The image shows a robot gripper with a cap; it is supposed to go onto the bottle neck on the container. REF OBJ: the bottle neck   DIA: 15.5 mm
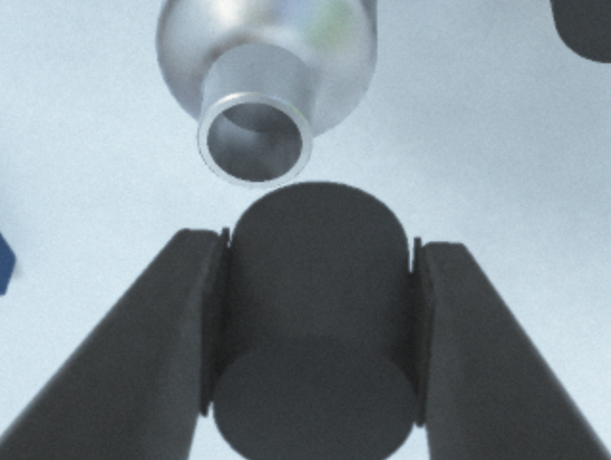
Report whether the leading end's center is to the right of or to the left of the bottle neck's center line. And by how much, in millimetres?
9 mm right
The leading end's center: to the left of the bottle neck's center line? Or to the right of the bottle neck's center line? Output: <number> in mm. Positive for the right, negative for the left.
9
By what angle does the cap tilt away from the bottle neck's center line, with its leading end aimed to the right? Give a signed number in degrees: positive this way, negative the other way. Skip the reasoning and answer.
-1
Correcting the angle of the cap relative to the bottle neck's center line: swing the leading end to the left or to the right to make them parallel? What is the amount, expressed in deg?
1° right
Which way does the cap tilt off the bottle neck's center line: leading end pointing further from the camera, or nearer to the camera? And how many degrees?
1° further
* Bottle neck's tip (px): [254, 143]
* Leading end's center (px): [319, 252]
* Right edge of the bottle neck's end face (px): [312, 148]
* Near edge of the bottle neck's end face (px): [257, 93]
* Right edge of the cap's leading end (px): [408, 260]
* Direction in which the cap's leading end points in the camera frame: [0.02, -0.67, 0.74]
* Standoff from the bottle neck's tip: 21 mm
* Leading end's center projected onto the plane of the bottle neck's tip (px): [324, 150]
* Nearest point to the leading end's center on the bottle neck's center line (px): [242, 245]
